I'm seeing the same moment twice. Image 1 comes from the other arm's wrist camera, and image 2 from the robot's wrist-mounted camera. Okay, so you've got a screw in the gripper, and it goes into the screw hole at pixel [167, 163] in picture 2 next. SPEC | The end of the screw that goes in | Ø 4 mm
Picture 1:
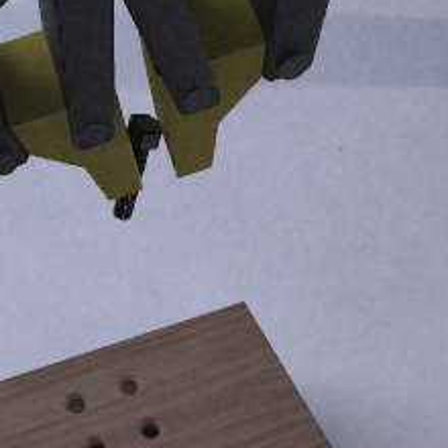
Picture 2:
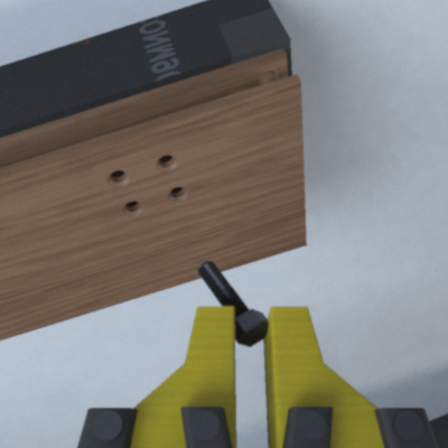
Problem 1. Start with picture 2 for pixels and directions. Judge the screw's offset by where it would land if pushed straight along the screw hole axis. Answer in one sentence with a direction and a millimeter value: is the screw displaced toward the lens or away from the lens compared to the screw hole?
It is displaced 12 mm toward the lens.

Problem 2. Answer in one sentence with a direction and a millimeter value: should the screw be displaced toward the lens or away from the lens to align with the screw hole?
It should be displaced 12 mm away from the lens.

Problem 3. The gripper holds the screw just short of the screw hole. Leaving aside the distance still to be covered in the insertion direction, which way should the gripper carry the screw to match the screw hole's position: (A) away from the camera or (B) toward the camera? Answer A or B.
A

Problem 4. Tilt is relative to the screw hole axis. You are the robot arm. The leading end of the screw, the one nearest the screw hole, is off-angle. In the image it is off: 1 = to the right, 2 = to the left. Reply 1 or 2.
2

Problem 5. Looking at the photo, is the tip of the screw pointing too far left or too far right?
It's pointing too far left.

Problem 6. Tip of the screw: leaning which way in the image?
Left

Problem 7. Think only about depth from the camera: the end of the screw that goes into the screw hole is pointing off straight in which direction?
Away from the camera

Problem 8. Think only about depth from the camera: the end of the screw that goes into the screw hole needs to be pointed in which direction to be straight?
Toward the camera

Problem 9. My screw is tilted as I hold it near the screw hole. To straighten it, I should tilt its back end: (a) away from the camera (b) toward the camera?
a
